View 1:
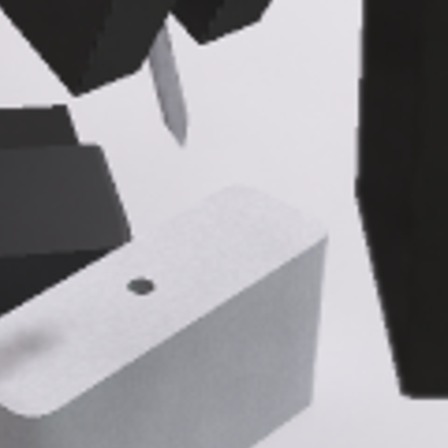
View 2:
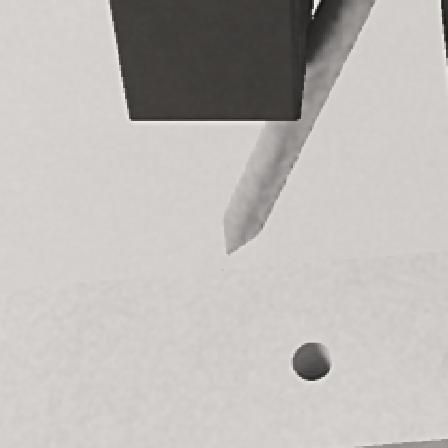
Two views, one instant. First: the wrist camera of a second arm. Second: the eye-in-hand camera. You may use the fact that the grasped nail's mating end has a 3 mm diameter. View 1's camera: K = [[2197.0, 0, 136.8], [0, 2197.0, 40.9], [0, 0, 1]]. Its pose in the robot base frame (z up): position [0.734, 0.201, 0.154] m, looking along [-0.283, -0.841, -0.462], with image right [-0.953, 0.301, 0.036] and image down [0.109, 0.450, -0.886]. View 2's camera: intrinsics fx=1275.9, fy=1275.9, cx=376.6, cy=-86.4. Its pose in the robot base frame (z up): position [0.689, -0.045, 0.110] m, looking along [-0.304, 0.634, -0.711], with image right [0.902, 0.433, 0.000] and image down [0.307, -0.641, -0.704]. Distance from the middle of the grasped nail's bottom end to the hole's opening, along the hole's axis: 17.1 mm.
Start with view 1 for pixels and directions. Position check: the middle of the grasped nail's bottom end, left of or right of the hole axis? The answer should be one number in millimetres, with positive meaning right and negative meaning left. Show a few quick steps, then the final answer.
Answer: Tip at x=183, y=146, hole at x=141, y=286
Gap along the axis ≈ 17.1 mm
Pushed straight in, it lands at x=176, y=270
Its miss has a component of 34.4 px right
Scale that way ≈ 8.41 px/mm
Offset = 34.4 / 8.41 = 4.1 mm
=> 4.1
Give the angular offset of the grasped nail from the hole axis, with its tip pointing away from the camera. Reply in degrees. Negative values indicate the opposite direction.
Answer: 14
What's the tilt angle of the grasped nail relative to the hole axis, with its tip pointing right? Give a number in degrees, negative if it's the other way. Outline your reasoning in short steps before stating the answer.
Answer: Tip at x=183, y=146
10 mm back along its center line: x=167, y=83
If it were straight, that would be at x=187, y=71
The difference has a component of 18.9 px left
At about 8.81 px/mm, that's 18.9 / 8.81 = 2.1 mm
Its back end leans asin(2.1 / 10) = 12° that way, so its tip points right
=> 12
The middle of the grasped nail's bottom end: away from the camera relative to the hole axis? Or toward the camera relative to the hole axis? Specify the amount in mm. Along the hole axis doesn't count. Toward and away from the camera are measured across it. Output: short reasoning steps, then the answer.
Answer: View 1: tip at x=183, y=146, hole at x=141, y=286
View 2: tip at x=228, y=251, hole at x=312, y=361
Let g be the gap along the axis, d the offset away from view 1's camera, and s the offset to the right in view 1
s ≈ 4.1 mm
In view 1 it looks 16.3 mm out along the axis: 0.83 g + 0.56 d - 0.01 s = 16.3
In view 2 it looks 8.2 mm out along the axis: 0.43 g - 0.56 d + 0.71 s = 8.2
Solving: g = 17.2 mm, d = 3.7 mm
=> Away, 3.7 mm
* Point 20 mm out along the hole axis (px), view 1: x=147, y=140
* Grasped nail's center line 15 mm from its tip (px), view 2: x=282, y=138
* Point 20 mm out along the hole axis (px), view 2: x=302, y=234
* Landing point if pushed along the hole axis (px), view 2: x=245, y=358
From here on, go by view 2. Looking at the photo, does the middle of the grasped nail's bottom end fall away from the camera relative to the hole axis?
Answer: Yes
